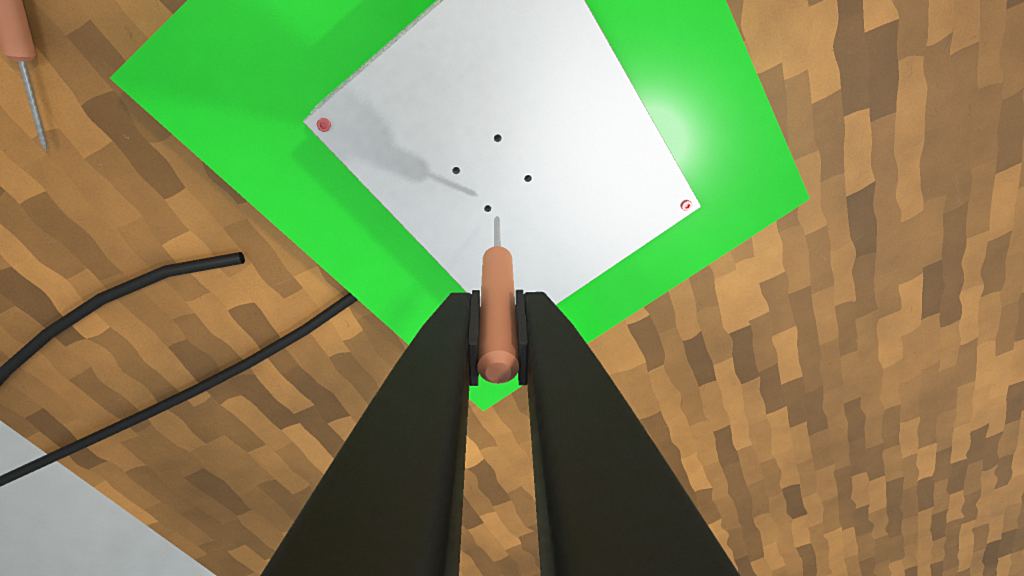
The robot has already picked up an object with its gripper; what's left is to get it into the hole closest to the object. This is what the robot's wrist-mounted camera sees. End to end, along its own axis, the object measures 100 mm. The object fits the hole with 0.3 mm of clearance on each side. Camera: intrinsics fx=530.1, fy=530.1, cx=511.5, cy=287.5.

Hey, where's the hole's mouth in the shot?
x=487, y=208
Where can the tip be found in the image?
x=497, y=216
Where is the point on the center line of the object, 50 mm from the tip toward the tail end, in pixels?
x=497, y=274
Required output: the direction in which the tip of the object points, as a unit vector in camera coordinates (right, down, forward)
[-0.03, -0.49, 0.87]
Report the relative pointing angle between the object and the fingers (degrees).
0 degrees
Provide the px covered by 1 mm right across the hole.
2.3
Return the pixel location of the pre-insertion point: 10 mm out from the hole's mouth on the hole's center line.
x=490, y=218
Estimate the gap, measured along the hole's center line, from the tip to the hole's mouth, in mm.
14 mm
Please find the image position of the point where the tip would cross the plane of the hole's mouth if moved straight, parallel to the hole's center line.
x=493, y=203
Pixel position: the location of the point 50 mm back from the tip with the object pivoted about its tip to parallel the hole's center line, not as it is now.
x=514, y=276
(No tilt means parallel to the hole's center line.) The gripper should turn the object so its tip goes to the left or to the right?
So the tip goes to the left.
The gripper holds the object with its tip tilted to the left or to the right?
The tip is tilted to the right.
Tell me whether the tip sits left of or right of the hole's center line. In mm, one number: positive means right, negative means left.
3
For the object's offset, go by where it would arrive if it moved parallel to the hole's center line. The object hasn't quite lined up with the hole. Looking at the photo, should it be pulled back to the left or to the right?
It should be pulled back to the left.
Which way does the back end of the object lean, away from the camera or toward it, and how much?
Toward the camera, 3 degrees.
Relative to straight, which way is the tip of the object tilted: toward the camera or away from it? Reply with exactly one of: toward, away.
away
